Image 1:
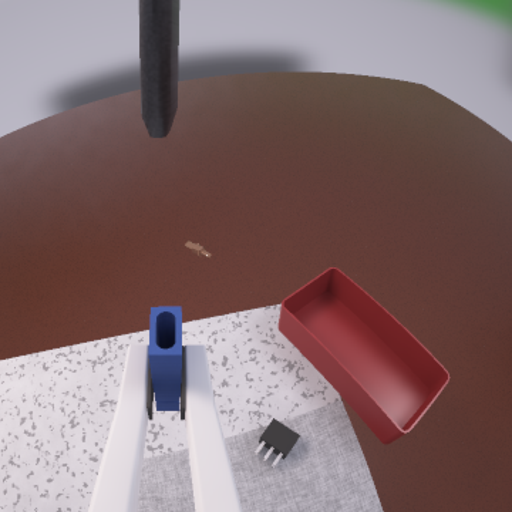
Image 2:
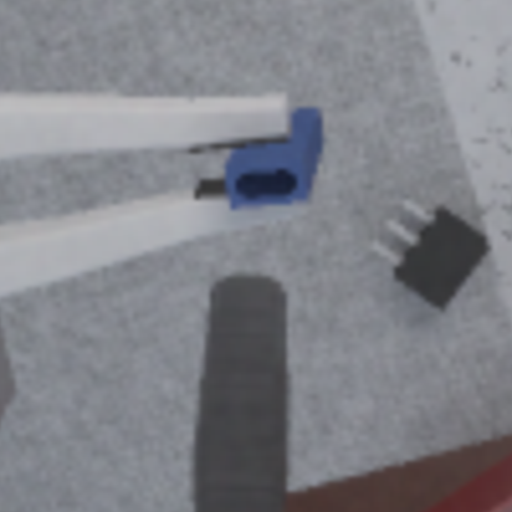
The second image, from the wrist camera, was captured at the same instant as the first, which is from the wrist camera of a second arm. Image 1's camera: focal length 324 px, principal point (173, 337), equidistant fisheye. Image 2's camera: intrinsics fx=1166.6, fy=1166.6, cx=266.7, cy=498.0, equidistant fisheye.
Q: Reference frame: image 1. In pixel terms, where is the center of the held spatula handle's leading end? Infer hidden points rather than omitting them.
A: (160, 132)
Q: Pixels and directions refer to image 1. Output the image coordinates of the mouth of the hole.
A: (165, 329)
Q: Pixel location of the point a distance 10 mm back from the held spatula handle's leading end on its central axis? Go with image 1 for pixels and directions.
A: (160, 77)
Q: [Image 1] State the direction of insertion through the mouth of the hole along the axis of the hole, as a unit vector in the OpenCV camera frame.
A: [0.00, 0.53, 0.85]
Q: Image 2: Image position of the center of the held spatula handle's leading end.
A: (248, 282)
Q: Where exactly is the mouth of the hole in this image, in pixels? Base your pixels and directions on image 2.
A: (265, 184)
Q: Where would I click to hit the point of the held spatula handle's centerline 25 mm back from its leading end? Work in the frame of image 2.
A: (245, 347)
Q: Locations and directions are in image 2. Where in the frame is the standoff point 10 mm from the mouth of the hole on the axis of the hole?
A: (260, 199)
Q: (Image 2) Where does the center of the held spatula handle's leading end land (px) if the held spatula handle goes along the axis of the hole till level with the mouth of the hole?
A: (284, 182)
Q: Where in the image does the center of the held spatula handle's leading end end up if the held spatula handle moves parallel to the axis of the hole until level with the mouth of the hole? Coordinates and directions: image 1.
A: (166, 318)
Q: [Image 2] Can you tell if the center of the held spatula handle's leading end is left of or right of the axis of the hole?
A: Right
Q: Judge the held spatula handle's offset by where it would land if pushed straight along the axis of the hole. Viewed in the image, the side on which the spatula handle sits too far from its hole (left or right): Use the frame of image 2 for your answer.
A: Right
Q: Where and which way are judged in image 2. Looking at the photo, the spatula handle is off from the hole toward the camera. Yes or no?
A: Yes
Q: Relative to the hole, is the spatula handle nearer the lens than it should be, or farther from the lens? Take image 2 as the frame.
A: Nearer
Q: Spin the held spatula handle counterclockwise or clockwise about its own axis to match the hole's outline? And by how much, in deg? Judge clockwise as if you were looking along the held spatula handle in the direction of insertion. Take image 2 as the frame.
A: 9 degrees counterclockwise
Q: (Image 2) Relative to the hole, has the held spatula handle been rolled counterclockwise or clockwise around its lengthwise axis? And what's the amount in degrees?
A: 9 degrees clockwise
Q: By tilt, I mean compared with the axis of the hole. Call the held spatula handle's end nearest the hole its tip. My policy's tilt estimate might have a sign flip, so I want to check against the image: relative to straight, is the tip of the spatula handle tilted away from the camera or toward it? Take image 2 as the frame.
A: The tip is tilted away from the camera.
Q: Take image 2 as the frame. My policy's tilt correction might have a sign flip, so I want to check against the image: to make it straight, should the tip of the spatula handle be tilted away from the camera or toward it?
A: The tip should be tilted toward the camera.
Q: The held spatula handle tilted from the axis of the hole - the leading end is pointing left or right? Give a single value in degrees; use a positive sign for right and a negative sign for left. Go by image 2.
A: -6
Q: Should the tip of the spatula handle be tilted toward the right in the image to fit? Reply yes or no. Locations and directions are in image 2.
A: yes
